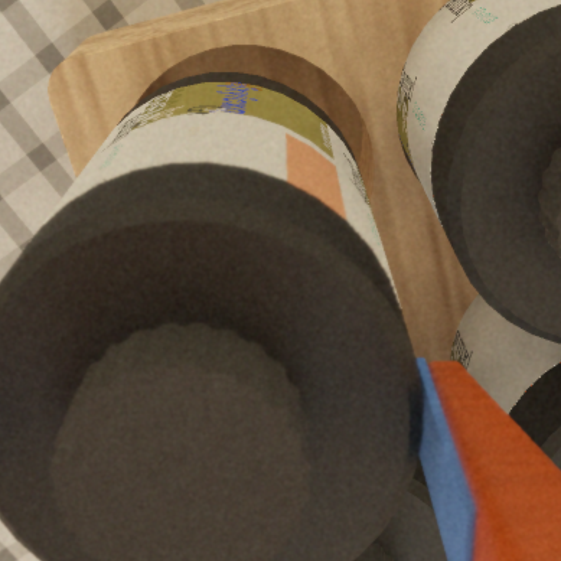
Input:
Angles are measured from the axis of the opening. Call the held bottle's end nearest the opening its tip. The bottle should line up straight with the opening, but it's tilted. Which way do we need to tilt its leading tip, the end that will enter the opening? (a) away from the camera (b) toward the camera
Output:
b

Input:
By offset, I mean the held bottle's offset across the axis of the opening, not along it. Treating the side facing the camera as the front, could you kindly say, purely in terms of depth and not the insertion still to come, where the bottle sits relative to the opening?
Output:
Behind it

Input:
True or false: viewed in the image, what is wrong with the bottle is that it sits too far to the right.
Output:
False

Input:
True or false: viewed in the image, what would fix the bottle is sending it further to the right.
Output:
True

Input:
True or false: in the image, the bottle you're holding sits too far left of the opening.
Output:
True
